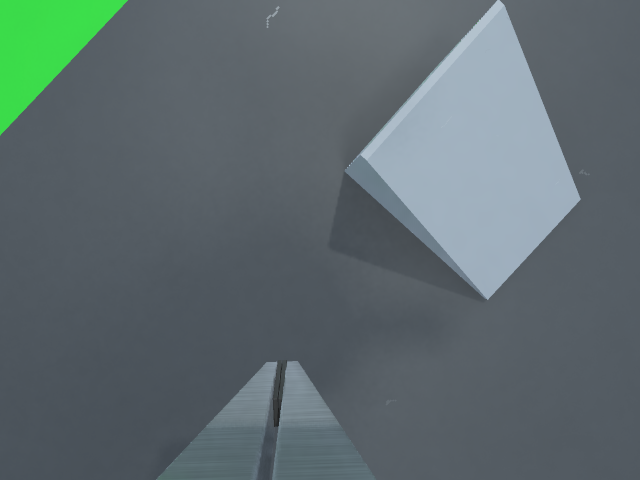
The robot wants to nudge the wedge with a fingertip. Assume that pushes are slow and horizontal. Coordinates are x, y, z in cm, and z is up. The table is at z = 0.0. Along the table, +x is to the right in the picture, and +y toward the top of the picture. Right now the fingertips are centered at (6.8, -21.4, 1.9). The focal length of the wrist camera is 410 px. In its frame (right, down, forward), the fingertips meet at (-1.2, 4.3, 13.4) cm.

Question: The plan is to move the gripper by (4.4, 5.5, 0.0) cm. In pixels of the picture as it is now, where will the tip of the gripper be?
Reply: (422, 201)

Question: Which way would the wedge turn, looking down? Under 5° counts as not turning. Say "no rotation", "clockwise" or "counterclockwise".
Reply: no rotation
